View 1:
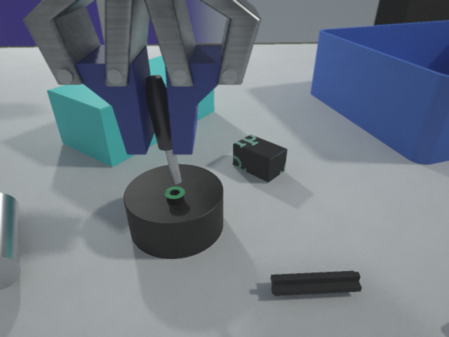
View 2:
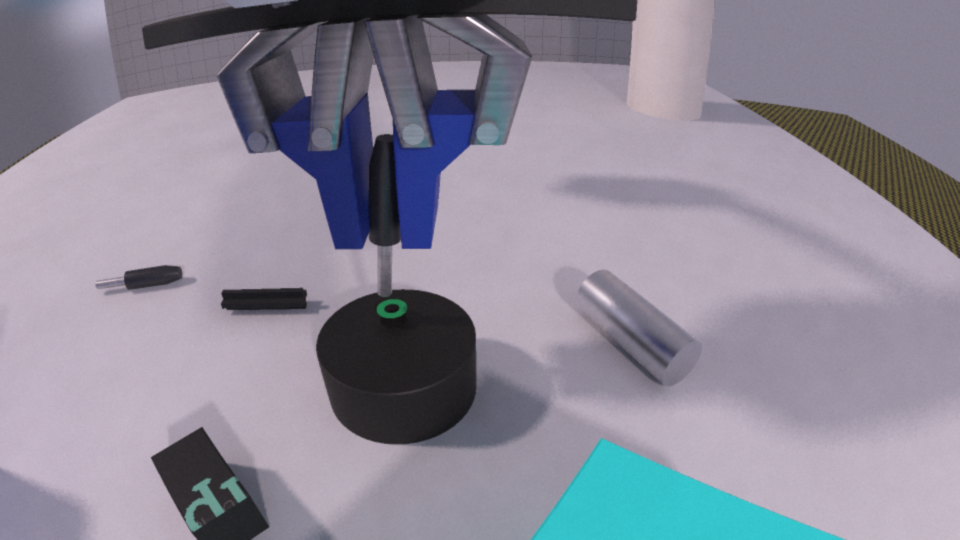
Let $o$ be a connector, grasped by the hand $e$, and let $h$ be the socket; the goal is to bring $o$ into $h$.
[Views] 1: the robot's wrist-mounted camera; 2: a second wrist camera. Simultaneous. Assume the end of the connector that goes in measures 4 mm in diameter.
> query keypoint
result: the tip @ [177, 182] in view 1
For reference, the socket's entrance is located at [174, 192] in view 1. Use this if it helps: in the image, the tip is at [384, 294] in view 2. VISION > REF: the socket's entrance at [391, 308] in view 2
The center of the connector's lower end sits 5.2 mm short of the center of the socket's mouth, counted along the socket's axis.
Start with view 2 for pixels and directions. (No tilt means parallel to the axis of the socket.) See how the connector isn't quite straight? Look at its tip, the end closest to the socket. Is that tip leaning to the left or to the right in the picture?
Left
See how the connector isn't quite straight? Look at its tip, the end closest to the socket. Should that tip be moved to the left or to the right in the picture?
Right
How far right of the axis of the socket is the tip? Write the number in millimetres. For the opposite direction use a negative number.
-1.5
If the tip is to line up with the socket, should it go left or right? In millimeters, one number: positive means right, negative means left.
1.5
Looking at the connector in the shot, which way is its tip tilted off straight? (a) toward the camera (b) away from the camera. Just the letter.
b
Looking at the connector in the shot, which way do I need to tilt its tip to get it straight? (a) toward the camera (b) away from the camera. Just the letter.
a
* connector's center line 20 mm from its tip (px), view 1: [167, 140]
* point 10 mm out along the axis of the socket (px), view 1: [172, 173]
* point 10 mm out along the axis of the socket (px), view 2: [388, 279]
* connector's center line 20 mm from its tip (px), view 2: [385, 231]
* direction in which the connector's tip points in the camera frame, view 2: [-0.11, 0.83, 0.55]
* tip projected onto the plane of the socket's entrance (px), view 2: [386, 308]
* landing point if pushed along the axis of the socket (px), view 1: [178, 192]
